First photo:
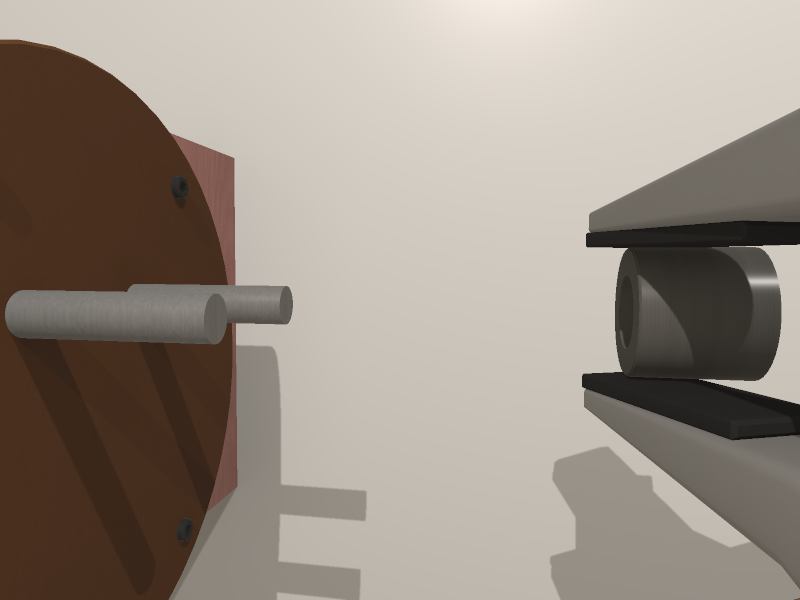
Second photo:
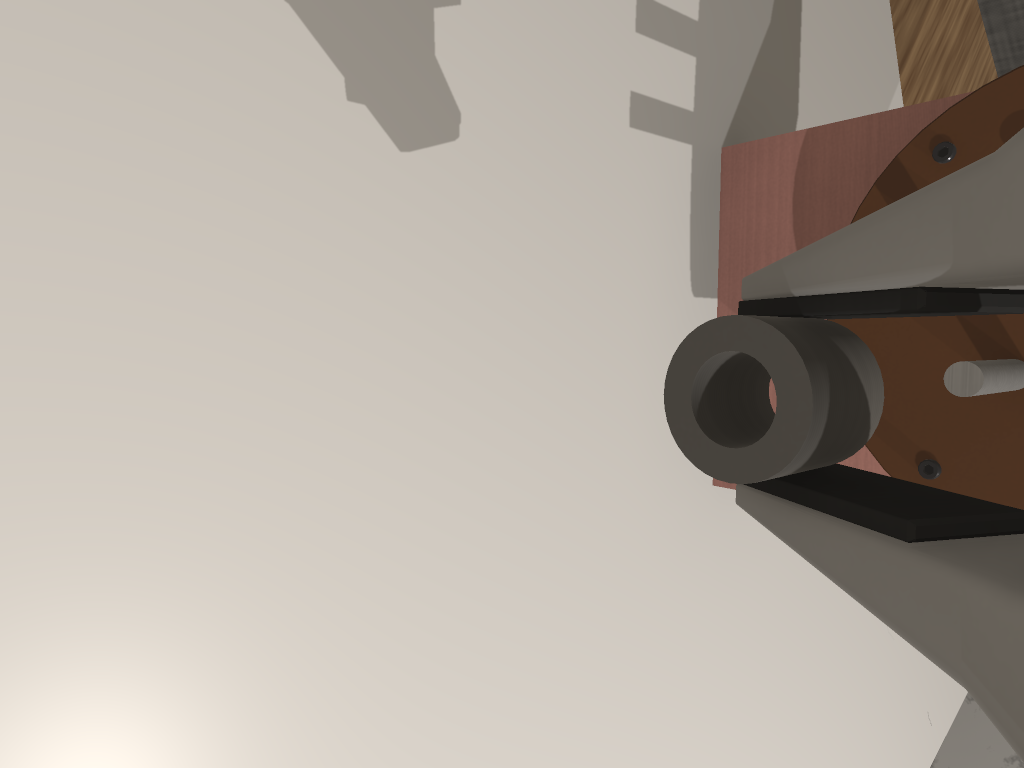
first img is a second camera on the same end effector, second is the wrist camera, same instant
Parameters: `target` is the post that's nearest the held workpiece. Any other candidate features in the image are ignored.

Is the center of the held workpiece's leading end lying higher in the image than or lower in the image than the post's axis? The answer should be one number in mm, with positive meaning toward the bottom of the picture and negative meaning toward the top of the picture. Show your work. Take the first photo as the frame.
Leading end at (625, 311), post at (286, 305)
Gap along the axis ≈ 52.7 mm
Pushed straight on, it lands at (288, 305)
Its miss has a component of 0.3 px toward the top of the picture
Scale that way ≈ 6.13 px/mm
Offset = 0.3 / 6.13 = 0.0 mm
Answer: 0.0
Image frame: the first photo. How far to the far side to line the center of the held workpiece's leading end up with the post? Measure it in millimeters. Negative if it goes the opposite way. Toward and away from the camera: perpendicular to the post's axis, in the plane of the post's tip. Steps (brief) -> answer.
The first photo: leading end at (625, 311), post at (286, 305)
The second photo: leading end at (808, 392), post at (963, 379)
Let g be the gap along the axis, d the offset away from the first photo's camera, and s the offset downward in the first photo
s ≈ 0.0 mm
In the first photo it looks 49.8 mm out along the axis: 0.94 g + 0.34 d = 49.8
In the second photo it looks 17.0 mm out along the axis: 0.31 g + 0.93 d - 0.21 s = 17.0
Solving: g = 52.7 mm, d = 0.7 mm
Answer: -0.7
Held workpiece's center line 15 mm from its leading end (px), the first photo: (734, 313)
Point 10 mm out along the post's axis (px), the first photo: (346, 306)
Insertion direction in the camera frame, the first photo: [-0.98, -0.02, 0.18]
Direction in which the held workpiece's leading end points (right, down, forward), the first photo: [-0.98, -0.02, 0.18]
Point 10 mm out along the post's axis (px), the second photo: (941, 381)
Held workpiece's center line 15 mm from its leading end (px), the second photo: (743, 398)
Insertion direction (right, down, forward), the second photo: [0.77, -0.04, 0.64]
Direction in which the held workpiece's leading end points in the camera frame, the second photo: [0.76, -0.04, 0.64]
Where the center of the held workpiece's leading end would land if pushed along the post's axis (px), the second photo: (958, 378)
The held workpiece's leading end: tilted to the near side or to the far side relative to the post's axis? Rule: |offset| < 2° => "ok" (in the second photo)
ok
